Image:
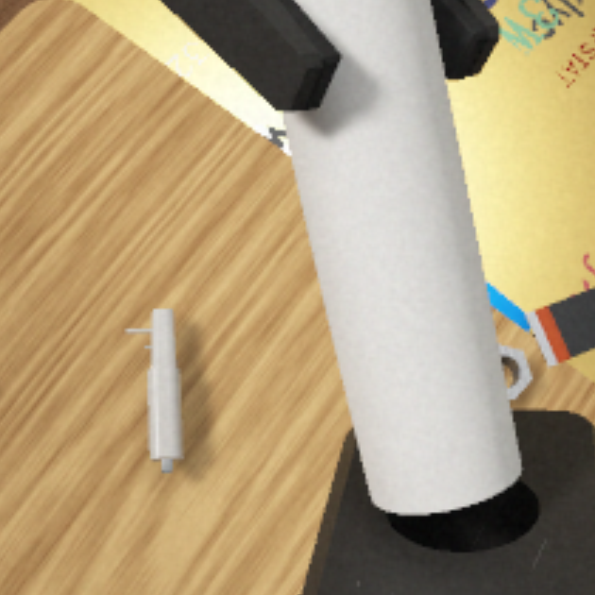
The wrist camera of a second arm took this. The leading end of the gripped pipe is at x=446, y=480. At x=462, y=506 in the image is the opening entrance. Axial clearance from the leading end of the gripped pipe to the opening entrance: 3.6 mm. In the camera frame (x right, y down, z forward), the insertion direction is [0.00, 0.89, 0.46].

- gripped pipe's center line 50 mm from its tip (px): x=354, y=50
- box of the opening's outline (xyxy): [385, 466, 539, 552]
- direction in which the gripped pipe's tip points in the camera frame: [0.19, 0.94, 0.29]
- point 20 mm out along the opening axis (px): x=461, y=354
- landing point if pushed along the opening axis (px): x=446, y=505
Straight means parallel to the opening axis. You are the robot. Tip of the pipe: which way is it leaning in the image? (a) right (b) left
a
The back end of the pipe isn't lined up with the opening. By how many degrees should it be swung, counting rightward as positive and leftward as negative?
+11°
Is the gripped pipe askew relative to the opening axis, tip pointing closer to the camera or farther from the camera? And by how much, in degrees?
closer, 10°
